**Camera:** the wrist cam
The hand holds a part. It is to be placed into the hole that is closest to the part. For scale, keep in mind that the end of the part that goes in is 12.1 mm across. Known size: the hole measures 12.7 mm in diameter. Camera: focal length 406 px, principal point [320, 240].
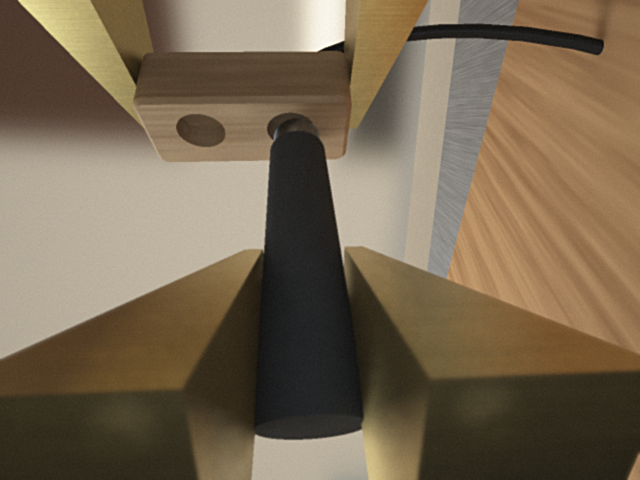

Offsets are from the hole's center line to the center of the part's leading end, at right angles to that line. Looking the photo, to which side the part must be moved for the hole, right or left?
Left

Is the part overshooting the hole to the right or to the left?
right

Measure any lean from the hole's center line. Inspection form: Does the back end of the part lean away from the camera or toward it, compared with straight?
The back end leans 9° toward the camera.

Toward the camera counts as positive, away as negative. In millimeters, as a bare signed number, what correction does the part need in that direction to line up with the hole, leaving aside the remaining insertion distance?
1.2
